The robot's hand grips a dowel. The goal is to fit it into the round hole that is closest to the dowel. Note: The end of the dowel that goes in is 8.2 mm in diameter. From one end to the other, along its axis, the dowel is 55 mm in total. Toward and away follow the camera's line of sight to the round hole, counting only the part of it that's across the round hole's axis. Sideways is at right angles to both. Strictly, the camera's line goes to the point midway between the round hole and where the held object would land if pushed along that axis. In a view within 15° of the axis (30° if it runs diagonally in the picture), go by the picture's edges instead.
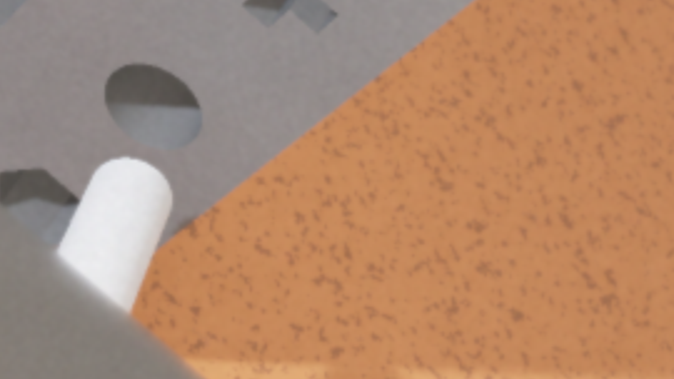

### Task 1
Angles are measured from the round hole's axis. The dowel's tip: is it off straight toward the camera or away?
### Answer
Away, by 13°.
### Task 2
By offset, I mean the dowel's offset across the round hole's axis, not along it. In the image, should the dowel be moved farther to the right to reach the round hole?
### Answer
No
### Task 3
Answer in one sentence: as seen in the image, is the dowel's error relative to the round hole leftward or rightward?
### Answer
Its error is rightward.
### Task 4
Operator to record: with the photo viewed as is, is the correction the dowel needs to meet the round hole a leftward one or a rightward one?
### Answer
Leftward
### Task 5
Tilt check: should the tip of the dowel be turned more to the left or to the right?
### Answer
right
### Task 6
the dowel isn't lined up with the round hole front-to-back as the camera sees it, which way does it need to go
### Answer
forward, toward the camera
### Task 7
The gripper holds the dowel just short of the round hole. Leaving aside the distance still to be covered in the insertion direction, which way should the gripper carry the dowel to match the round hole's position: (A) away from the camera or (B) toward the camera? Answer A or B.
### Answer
B
